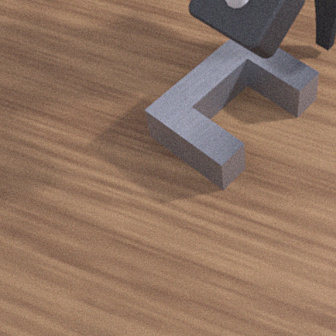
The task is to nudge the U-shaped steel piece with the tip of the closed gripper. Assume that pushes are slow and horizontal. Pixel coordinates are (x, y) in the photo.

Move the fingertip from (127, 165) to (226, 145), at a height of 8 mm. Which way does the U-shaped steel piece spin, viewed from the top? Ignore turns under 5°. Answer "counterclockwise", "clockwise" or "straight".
counterclockwise
